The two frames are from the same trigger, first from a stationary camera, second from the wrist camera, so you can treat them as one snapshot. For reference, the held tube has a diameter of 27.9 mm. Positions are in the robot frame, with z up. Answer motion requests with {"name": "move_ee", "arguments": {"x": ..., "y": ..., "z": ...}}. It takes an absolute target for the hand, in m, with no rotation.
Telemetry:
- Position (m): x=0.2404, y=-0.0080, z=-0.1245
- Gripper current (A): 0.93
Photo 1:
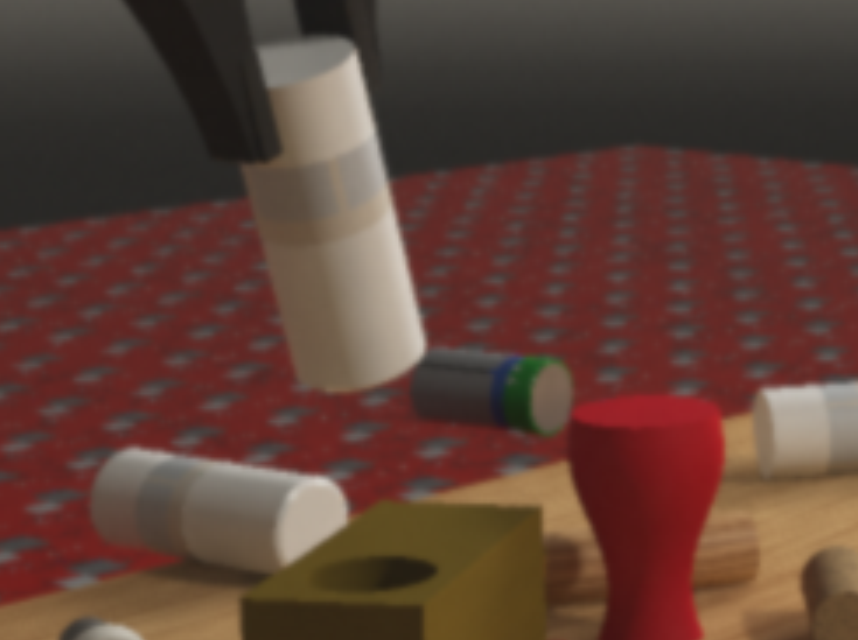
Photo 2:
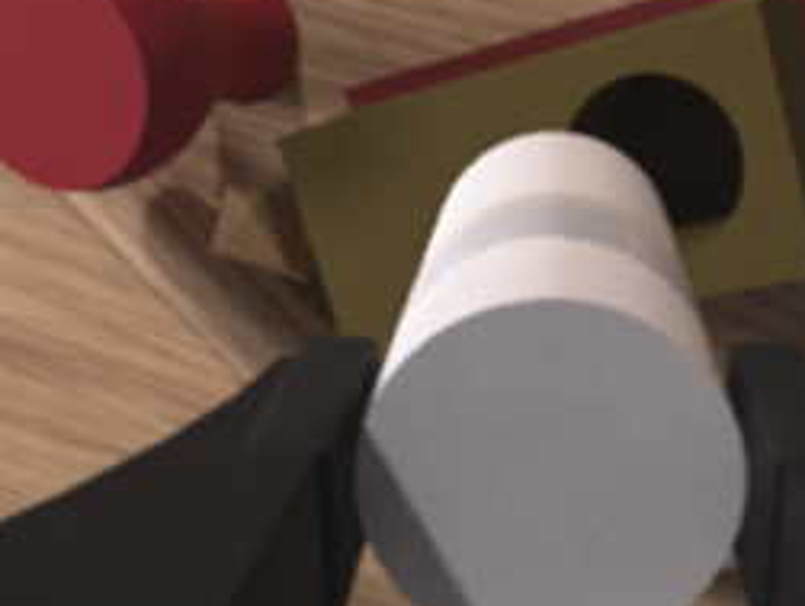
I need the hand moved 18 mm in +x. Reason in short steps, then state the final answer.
Now at x=0.2404, y=-0.0080, z=-0.1245
Move by x=0.0180, y=0.0000, z=0.0000
x: 0.2404 + 0.0180 = 0.2584
y: -0.0080 + 0.0000 = -0.0080
z: -0.1245 + 0.0000 = -0.1245
Answer: {"name": "move_ee", "arguments": {"x": 0.2584, "y": -0.0080, "z": -0.1245}}
